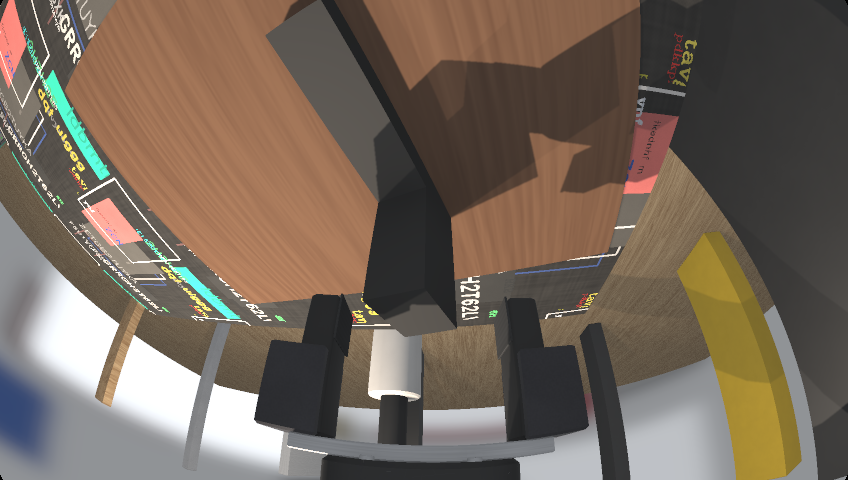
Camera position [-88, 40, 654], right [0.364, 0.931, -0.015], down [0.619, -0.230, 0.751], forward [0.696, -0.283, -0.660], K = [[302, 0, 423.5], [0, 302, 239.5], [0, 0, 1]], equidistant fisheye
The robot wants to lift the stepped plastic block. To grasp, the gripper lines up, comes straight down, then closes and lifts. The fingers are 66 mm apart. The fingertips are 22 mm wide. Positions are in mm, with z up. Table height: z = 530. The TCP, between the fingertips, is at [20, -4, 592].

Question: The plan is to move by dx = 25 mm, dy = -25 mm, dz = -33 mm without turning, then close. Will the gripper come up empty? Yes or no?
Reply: Yes
